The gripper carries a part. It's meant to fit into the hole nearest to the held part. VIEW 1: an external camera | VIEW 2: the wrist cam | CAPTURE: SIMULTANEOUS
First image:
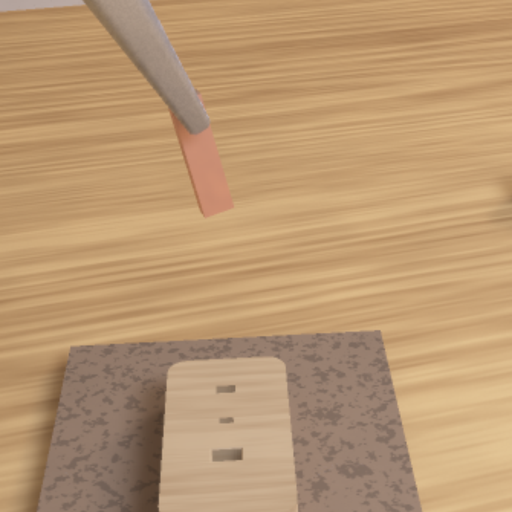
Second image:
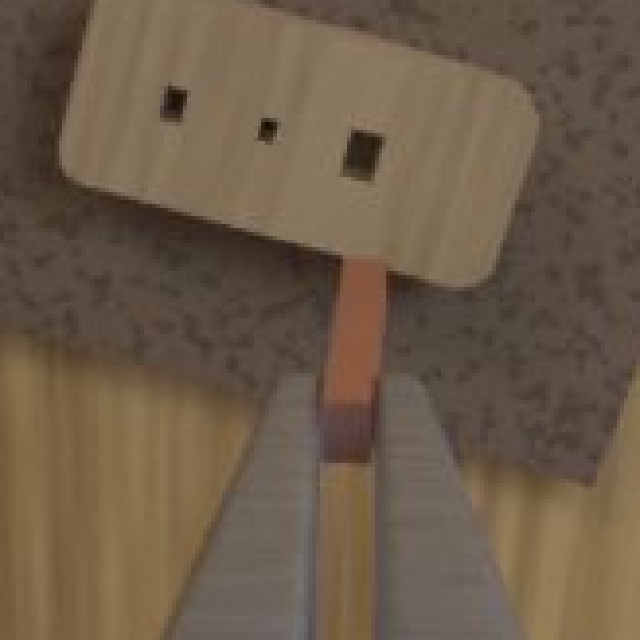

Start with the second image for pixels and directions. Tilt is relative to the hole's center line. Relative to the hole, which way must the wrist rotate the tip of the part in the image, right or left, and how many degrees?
Left, 4 degrees
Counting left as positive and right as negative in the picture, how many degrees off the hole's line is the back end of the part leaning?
4°
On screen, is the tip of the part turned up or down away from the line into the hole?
up
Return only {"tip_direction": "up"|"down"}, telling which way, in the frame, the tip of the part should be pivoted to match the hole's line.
{"tip_direction": "down"}
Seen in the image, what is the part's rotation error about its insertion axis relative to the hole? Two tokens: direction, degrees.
anticlockwise 15
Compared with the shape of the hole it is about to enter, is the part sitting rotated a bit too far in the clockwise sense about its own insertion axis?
No
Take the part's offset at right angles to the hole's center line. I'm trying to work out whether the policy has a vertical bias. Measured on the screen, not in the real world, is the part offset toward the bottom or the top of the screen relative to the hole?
Top
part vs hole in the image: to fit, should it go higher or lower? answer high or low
low
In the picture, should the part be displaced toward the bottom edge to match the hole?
Yes
